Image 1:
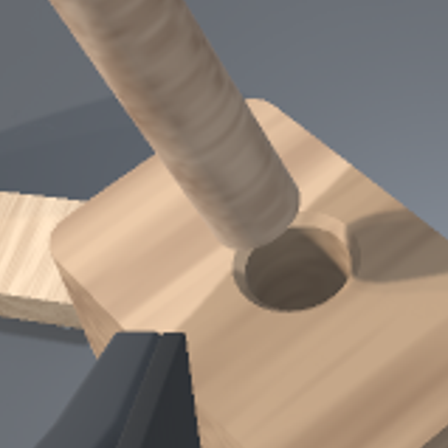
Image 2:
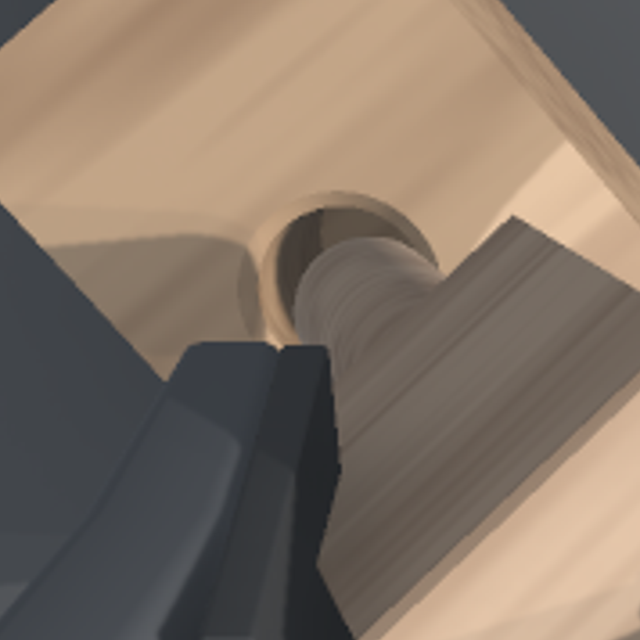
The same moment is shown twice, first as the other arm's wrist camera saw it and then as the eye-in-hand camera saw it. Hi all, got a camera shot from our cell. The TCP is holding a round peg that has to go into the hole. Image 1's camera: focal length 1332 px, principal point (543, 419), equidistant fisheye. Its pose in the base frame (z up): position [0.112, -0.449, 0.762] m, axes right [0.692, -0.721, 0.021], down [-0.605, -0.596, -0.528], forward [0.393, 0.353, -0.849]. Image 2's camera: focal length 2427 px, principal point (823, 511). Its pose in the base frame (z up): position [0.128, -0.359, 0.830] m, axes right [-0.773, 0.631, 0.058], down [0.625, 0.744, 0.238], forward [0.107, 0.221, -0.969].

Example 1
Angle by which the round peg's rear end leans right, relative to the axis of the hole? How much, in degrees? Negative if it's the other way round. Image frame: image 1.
-15
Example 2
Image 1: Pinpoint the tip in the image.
(256, 211)
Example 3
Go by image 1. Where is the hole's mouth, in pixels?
(296, 260)
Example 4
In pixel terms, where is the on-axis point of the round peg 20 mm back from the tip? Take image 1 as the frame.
(185, 104)
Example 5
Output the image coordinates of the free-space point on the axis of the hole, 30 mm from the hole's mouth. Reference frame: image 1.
(263, 94)
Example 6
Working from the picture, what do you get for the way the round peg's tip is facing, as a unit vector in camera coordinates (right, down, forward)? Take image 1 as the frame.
[0.25, 0.49, 0.83]
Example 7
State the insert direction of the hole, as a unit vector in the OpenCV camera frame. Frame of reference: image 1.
[-0.02, 0.53, 0.85]
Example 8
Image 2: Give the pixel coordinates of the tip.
(370, 311)
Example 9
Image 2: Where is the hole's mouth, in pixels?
(340, 293)
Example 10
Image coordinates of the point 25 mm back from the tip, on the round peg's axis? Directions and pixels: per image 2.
(424, 369)
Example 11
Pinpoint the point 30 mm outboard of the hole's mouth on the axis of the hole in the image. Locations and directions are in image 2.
(283, 357)
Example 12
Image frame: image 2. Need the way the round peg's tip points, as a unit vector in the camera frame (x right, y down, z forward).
[-0.32, -0.24, 0.92]
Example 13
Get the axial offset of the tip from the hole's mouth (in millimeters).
10.4
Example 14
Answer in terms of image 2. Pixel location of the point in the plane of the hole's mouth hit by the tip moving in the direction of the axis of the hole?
(385, 291)
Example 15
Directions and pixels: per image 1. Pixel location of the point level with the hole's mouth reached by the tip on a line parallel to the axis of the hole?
(268, 264)
